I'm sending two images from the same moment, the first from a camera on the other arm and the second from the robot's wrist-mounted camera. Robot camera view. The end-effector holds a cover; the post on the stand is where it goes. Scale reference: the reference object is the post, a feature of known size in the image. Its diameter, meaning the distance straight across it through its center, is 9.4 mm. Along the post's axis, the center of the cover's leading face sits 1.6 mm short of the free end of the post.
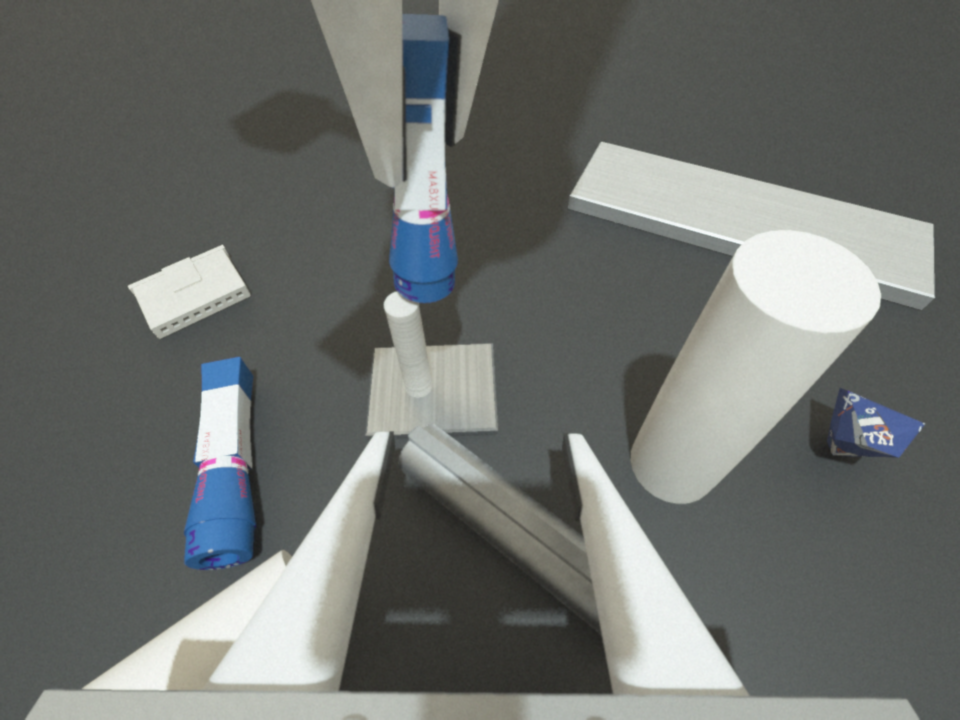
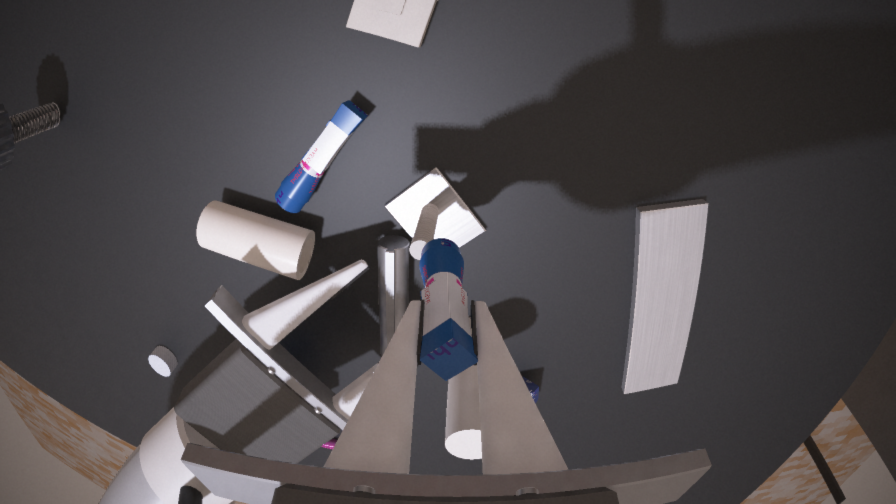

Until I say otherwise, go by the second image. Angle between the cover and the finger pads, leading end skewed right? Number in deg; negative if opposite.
-3
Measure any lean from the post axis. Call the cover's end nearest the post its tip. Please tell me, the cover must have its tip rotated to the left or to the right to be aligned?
To the right.
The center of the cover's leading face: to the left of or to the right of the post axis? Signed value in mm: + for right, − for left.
9.0
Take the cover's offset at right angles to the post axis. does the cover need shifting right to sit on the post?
no
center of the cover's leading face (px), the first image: [424, 282]
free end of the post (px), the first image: [401, 303]
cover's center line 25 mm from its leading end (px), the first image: [421, 205]
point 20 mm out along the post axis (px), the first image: [389, 250]
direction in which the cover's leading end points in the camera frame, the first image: [-0.05, 0.63, 0.77]
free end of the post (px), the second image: [420, 250]
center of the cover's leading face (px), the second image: [441, 255]
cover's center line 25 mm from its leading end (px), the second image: [443, 288]
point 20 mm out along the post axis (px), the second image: [414, 274]
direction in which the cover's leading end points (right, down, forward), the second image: [-0.05, -0.46, 0.89]
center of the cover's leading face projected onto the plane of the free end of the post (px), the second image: [441, 253]
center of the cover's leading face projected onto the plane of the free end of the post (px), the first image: [425, 286]
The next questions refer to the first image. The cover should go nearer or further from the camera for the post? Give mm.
Nearer, 5.1 mm.
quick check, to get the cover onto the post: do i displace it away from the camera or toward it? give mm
toward the camera, 5.1 mm
